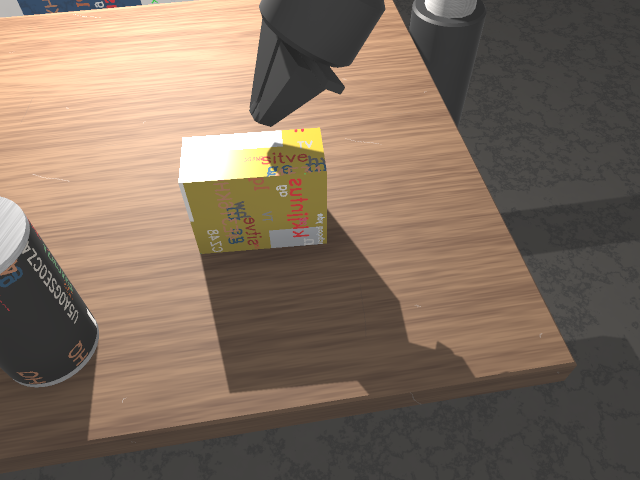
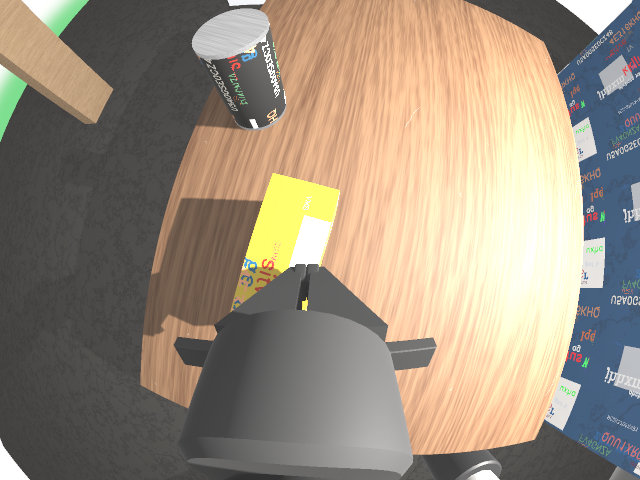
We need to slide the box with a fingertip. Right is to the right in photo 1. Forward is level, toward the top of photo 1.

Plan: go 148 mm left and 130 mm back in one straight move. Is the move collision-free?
No
